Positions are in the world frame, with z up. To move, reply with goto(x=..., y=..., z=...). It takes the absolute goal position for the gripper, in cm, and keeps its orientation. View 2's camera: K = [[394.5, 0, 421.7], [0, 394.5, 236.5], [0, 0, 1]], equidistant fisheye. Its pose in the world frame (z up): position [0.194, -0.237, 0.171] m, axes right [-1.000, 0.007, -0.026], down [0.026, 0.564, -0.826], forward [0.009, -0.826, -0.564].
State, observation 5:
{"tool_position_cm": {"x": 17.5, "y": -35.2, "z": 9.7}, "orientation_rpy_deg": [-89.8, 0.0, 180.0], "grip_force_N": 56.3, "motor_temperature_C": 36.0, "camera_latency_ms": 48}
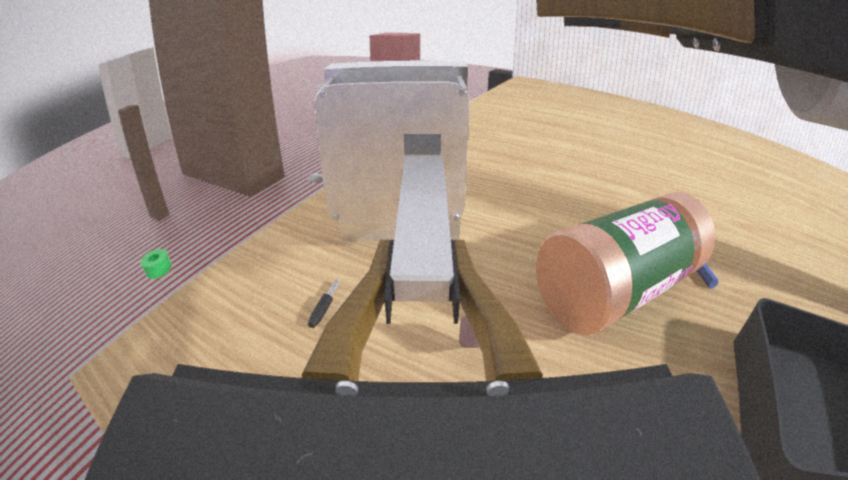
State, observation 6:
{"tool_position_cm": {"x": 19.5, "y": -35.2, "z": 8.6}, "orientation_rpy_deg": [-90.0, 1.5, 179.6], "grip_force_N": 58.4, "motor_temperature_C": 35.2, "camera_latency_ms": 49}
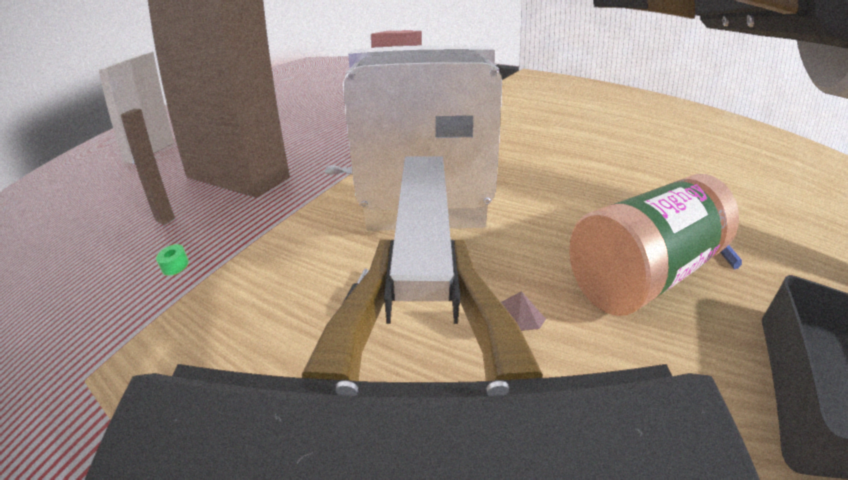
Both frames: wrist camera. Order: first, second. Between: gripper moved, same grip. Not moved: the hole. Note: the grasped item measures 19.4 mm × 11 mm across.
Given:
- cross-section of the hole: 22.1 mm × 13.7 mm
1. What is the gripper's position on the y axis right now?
-35.2
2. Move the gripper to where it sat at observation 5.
goto(x=17.5, y=-35.2, z=9.7)
